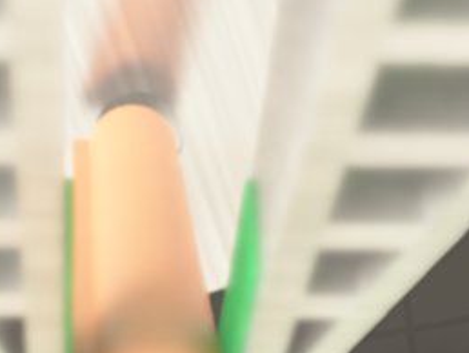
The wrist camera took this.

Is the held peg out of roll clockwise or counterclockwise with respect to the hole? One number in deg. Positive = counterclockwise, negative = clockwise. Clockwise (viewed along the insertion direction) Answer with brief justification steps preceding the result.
Across its tip, its midline runs from (80, 150) to (184, 151)
Matched to the hole, that would run from (83, 170) to (181, 132)
So it's rolled about 22° clockwise
Final answer: -22

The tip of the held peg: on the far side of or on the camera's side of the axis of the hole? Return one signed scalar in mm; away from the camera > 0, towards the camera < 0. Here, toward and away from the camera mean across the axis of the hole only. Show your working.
Tip at (132, 151), hole at (139, 137)
Gap along the axis ≈ 7.7 mm
Pushed straight in, it lands at (134, 124)
Its miss has a component of 12.1 px towards the camera
Scale that way ≈ 8.87 px/mm
Offset = 12.1 / 8.87 = 1.4 mm
Final answer: -1.4

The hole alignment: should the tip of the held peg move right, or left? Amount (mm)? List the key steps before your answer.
Tip at (132, 151), hole at (139, 137)
Gap along the axis ≈ 7.7 mm
Pushed straight in, it lands at (134, 124)
Its miss has a component of 5.5 px left
Scale that way ≈ 9.05 px/mm
Offset = 5.5 / 9.05 = 0.6 mm
Final answer: Right, 0.6 mm

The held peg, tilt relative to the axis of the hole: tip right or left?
Left

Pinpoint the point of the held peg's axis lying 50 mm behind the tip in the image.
(153, 337)
